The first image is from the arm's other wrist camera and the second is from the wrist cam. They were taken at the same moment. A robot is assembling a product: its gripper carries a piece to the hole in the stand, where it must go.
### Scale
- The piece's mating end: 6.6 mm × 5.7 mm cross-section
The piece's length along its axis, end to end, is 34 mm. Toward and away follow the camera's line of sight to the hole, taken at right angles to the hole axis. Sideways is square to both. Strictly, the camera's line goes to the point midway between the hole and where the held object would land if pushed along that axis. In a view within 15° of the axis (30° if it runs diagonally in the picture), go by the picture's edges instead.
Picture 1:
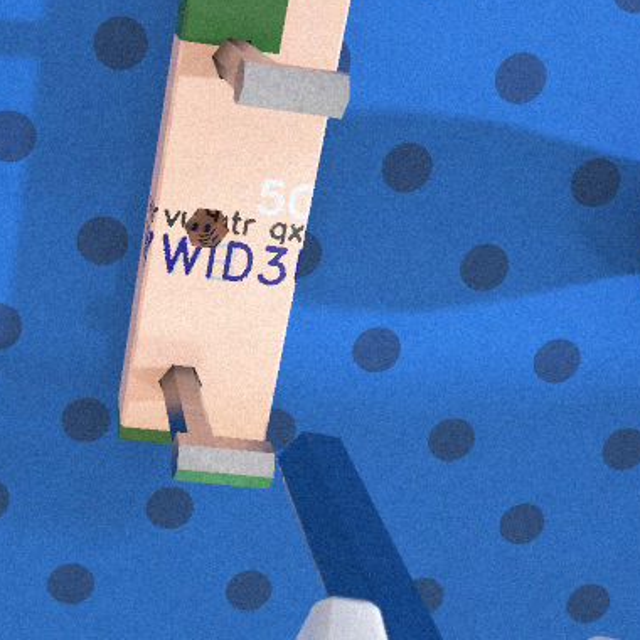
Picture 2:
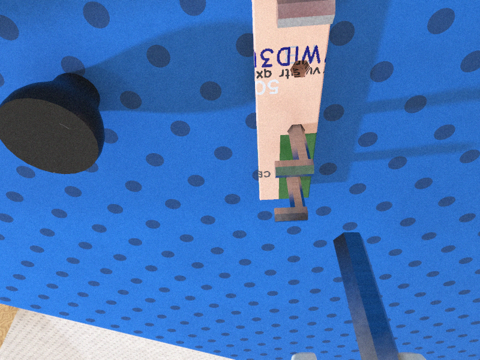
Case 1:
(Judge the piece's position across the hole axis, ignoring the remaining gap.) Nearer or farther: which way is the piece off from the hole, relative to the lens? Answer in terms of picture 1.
Nearer
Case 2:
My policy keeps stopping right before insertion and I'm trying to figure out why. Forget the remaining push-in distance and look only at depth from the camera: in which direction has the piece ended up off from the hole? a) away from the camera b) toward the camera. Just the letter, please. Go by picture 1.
b
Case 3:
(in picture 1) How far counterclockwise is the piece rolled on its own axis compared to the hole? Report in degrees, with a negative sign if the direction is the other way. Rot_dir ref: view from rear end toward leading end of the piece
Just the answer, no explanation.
-4
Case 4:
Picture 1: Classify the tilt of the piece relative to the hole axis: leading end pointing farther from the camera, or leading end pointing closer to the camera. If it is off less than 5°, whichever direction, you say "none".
none
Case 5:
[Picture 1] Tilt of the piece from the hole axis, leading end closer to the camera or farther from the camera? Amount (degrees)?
0°
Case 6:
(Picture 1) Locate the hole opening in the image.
[206, 228]
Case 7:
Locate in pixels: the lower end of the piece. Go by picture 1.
[311, 461]
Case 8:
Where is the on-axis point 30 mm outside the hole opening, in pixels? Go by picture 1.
[238, 302]
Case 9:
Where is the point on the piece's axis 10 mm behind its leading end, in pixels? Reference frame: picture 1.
[343, 534]
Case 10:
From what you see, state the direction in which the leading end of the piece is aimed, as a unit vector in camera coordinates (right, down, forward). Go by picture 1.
[-0.07, -0.23, 0.97]
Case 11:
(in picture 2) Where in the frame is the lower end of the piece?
[347, 238]
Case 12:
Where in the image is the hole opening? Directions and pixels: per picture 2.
[300, 69]
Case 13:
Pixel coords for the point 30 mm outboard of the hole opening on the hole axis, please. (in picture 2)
[313, 118]
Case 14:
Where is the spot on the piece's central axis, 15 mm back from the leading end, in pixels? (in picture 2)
[366, 306]
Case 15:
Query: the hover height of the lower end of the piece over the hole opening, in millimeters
71
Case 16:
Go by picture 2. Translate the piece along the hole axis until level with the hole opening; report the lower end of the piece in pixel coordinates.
[302, 75]
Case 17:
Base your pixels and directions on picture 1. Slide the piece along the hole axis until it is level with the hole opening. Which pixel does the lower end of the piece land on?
[203, 213]
